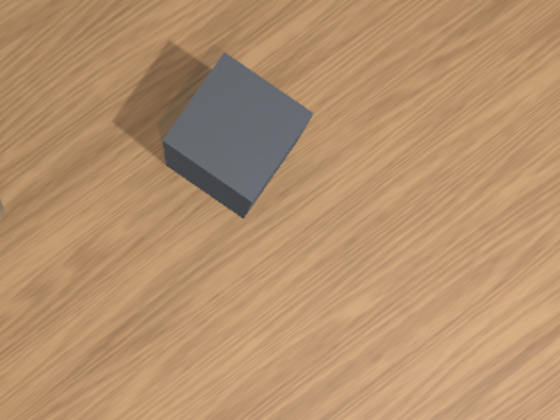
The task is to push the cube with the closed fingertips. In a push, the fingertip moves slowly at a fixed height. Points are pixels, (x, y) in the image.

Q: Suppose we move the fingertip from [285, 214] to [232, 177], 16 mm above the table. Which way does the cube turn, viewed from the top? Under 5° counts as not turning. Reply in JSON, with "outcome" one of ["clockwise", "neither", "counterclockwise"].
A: {"outcome": "clockwise"}

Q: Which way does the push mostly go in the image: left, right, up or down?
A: left
